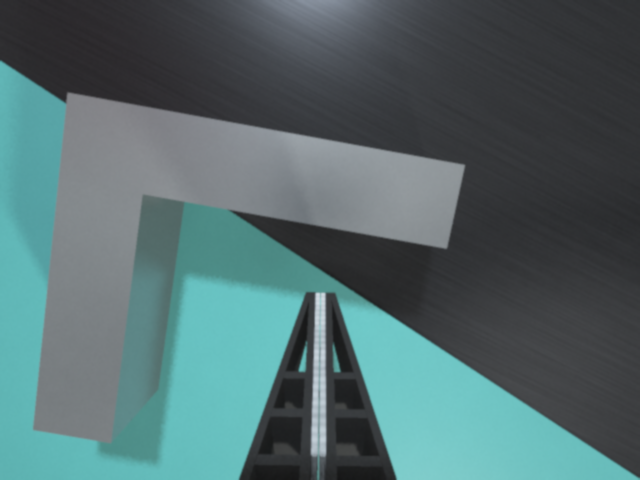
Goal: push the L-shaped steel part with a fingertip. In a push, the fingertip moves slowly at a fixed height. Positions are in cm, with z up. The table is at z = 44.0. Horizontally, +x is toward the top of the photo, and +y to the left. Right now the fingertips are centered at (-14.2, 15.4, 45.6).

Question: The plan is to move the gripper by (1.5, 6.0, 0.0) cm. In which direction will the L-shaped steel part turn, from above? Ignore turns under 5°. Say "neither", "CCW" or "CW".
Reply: CW

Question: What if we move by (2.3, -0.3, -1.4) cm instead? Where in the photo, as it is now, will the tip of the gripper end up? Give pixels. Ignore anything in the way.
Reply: (329, 219)

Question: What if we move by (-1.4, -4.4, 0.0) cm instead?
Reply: (486, 359)

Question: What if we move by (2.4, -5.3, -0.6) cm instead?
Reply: (514, 217)
